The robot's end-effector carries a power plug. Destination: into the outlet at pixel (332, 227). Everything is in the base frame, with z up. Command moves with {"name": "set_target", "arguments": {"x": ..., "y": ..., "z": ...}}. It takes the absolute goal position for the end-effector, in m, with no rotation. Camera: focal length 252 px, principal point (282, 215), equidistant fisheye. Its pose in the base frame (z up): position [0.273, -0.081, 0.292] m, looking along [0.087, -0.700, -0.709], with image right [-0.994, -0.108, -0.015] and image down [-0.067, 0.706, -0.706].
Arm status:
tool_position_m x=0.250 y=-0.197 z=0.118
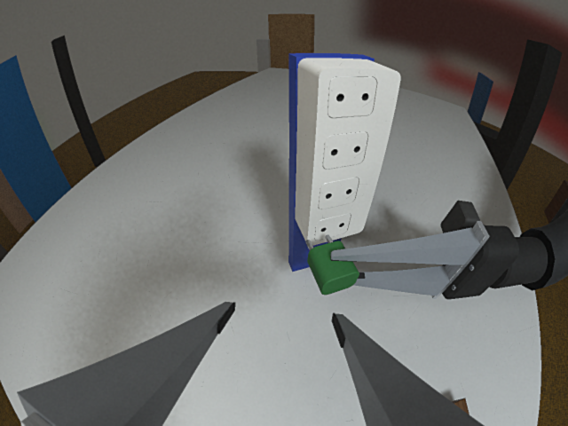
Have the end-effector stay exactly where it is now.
{"name": "set_target", "arguments": {"x": 0.250, "y": -0.197, "z": 0.118}}
